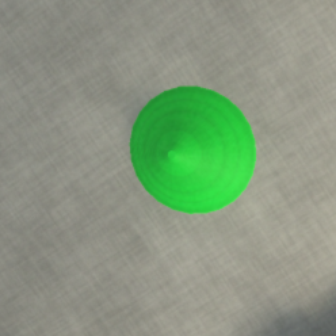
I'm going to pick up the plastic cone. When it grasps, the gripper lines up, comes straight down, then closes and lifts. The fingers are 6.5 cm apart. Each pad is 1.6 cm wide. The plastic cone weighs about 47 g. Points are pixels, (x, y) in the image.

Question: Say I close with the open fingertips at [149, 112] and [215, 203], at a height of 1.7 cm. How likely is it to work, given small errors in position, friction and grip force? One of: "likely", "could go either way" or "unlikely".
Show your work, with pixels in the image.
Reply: Way in: clear.
The fingers overlap it by 1.2 cm from their tips.
They meet a corner or a slope.
That's too steep for friction to hold.
Answer: unlikely
